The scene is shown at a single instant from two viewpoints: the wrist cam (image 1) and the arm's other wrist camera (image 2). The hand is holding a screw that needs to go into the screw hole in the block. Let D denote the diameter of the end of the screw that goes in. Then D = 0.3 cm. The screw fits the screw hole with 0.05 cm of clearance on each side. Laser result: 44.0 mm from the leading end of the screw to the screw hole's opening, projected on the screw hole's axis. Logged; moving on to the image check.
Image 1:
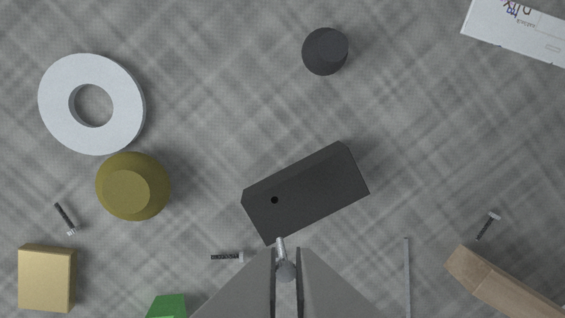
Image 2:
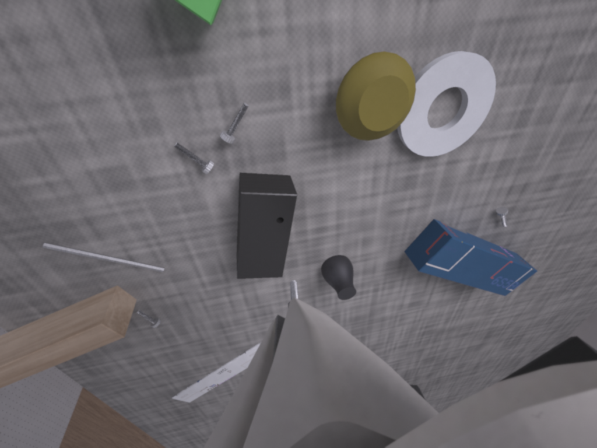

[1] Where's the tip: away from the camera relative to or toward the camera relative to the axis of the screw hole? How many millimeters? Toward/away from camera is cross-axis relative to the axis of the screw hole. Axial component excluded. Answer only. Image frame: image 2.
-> 0 mm

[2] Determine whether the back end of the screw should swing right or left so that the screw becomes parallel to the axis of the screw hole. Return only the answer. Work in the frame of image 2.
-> right

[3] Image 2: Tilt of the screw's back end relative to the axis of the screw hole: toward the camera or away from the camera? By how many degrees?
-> toward, 2°
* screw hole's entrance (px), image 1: (274, 200)
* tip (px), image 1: (279, 240)
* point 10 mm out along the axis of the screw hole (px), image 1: (275, 207)
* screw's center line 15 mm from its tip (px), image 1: (284, 265)
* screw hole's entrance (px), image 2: (280, 220)
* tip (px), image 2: (293, 282)
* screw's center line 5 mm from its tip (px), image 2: (294, 291)
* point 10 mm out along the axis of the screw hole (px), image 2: (282, 231)
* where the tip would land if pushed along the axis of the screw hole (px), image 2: (279, 220)
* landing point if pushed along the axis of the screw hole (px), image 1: (275, 200)

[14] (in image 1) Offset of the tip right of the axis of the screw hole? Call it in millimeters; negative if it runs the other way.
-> 1

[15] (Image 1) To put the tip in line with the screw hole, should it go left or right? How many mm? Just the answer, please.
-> left, 1 mm
